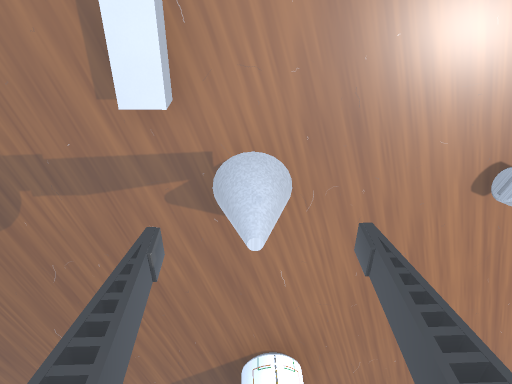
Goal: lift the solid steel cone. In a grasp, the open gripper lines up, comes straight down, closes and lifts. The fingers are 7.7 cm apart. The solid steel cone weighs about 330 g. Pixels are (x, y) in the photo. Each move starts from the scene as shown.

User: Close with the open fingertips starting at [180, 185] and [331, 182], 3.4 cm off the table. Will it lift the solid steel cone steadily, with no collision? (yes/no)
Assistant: no

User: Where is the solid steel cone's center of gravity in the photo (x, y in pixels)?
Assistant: [253, 202]

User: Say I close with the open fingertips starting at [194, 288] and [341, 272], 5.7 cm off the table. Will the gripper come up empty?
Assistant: Yes
